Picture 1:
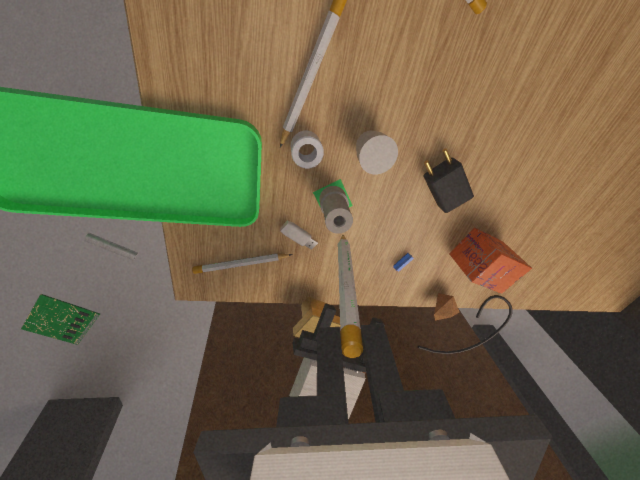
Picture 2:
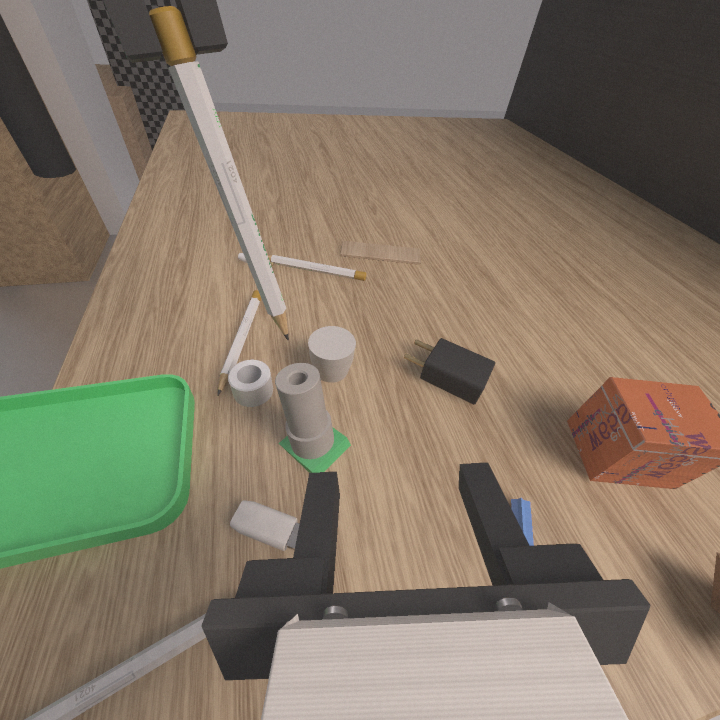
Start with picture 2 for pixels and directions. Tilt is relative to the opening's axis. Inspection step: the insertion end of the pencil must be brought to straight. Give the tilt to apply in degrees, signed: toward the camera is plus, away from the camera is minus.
-2°
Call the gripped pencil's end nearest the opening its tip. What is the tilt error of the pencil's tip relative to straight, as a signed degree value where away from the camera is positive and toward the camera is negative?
-2°
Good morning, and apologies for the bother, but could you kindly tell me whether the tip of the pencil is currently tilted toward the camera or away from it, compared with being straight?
Toward
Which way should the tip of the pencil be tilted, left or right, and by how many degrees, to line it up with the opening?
Left, 6 degrees
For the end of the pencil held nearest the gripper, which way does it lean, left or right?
left
